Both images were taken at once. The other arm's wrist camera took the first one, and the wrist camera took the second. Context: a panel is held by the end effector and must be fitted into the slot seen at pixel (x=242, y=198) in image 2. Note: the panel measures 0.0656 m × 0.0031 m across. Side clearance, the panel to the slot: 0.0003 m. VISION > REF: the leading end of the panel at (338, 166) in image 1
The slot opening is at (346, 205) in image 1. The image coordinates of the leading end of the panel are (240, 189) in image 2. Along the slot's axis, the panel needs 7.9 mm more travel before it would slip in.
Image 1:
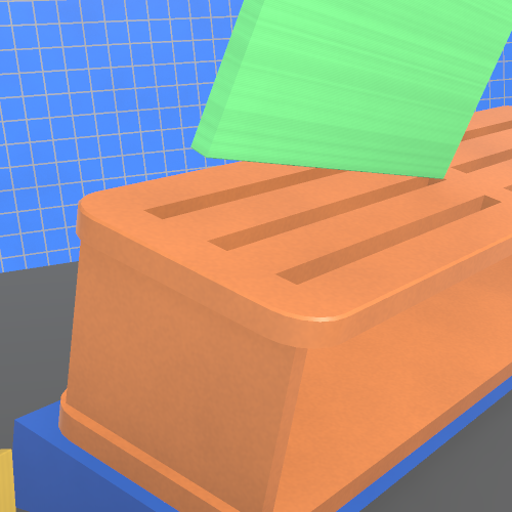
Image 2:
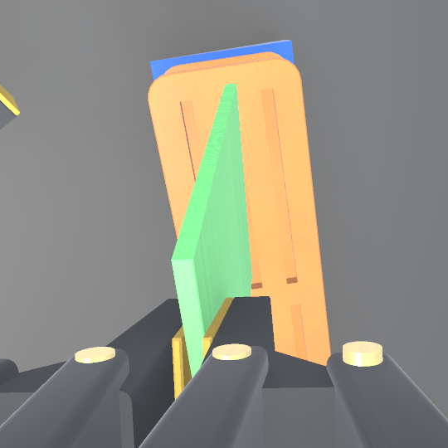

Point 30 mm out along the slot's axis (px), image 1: (384, 27)
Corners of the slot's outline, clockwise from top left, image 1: (206, 241), (430, 173), (446, 179), (227, 251)
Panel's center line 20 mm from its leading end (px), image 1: (388, 48)
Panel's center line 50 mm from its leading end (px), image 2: (225, 291)
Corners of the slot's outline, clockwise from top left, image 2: (220, 95), (232, 94), (262, 287), (251, 289)
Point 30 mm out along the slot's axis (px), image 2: (246, 232)
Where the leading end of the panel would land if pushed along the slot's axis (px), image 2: (239, 182)
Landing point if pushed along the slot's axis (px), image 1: (329, 211)
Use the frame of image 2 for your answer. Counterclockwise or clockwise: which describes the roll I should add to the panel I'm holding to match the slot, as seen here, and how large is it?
Counterclockwise, 4°.
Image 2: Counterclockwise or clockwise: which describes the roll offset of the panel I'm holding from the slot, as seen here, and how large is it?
Clockwise, 4°.
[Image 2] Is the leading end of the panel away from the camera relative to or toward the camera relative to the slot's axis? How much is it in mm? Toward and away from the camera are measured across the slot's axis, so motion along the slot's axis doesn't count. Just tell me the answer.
Toward, 5 mm
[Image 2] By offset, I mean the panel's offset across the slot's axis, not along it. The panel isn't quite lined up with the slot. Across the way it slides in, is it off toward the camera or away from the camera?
toward
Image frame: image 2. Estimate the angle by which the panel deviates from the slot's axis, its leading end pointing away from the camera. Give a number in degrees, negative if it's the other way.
-10
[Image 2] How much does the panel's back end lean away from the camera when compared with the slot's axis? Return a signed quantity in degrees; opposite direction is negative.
10
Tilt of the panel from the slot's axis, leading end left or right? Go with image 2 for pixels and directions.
Right
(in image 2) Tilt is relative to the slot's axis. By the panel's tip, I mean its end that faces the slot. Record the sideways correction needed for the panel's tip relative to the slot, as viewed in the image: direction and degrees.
Left, 6°
